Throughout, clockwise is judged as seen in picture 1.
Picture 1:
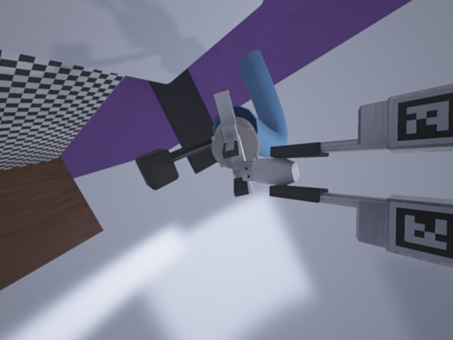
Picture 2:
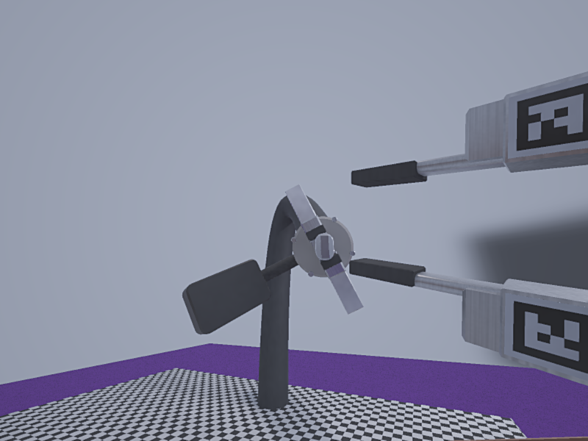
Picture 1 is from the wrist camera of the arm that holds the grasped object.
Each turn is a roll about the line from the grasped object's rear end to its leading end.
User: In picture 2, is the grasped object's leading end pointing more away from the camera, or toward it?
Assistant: Toward
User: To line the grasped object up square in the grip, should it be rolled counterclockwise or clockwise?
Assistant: Clockwise
